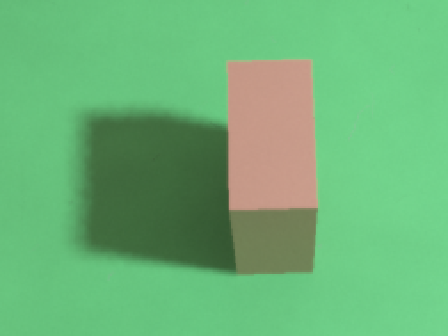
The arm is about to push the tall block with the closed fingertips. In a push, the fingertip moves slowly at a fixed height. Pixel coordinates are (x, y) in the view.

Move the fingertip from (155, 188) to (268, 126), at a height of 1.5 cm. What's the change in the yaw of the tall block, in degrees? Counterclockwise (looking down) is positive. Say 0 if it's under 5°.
-33
